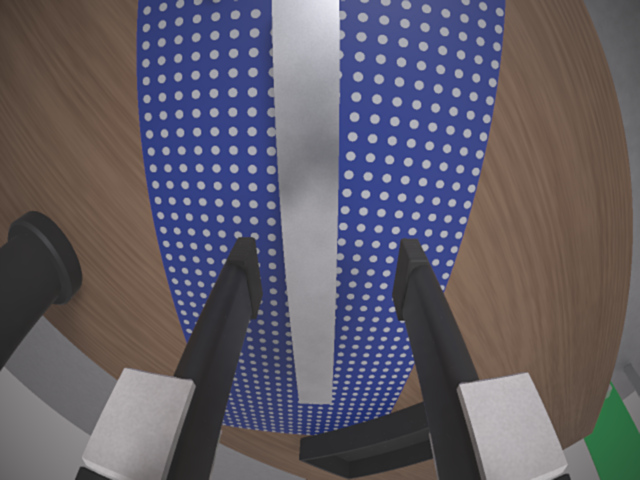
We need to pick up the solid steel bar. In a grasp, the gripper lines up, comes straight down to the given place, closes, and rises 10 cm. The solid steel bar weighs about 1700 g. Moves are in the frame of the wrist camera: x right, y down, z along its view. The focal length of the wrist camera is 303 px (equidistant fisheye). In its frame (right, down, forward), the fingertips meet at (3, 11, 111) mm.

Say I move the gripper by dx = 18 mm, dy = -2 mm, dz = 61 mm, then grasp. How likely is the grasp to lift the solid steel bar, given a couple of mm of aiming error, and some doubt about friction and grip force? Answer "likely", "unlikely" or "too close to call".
unlikely
